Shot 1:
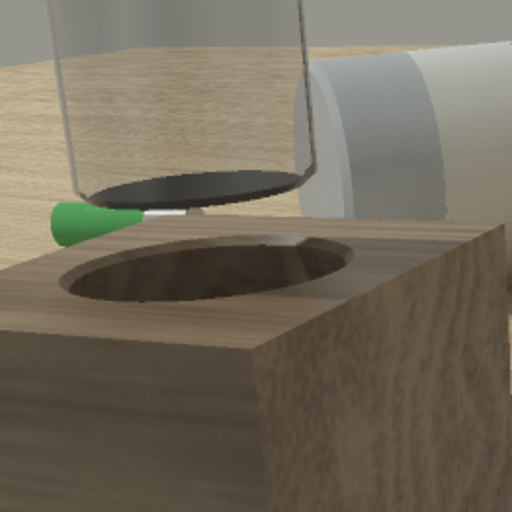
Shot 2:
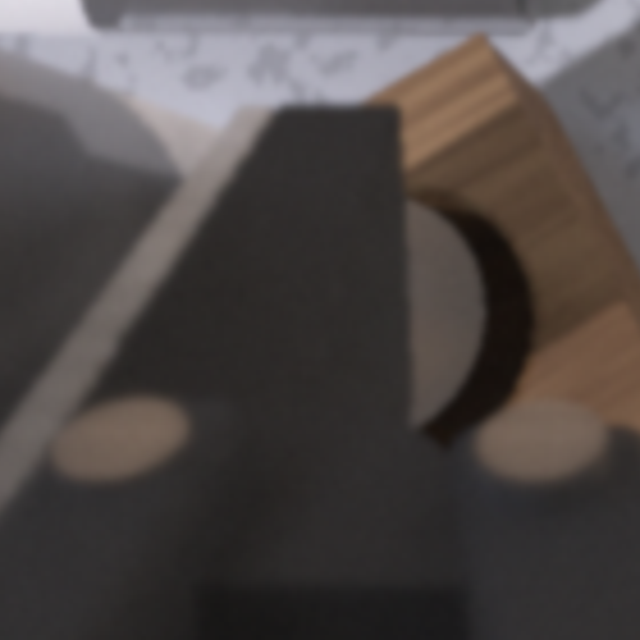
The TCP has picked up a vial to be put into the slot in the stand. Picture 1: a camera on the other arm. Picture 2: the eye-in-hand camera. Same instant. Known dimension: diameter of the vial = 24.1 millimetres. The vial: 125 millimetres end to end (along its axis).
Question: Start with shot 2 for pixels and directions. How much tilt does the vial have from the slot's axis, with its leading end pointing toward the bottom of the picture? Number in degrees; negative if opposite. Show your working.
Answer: Leading end at [369, 316]
50 mm back along its center line: [223, 309]
If it were straight, that would be at [223, 309]
The difference has a component of 0.0 px toward the bottom of the picture
At about 14.0 px/mm, that's 0.0 / 14.0 = 0.0 mm
Its tail end leans asin(0.0 / 50) = 0° that way
So: 0
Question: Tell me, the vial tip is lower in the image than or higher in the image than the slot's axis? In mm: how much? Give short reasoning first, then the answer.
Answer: Leading end at [369, 316], slot at [405, 326]
Gap along the axis ≈ 7.1 mm
Pushed straight in, it lands at [384, 317]
Its miss has a component of 8.8 px toward the top of the picture
Scale that way ≈ 9.93 px/mm
Offset = 8.8 / 9.93 = 0.9 mm
So: Higher, 0.9 mm
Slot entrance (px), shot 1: [207, 265]
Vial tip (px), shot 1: [197, 189]
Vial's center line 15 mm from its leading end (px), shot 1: [178, 29]
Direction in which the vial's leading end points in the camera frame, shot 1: [0.07, 0.92, 0.39]
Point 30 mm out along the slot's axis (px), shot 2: [338, 324]
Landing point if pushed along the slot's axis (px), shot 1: [205, 260]
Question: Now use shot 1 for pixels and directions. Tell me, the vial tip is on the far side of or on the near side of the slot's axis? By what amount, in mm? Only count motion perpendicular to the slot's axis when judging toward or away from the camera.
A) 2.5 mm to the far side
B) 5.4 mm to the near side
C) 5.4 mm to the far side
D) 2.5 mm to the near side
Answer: A
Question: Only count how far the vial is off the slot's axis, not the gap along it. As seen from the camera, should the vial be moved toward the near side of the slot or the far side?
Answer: near
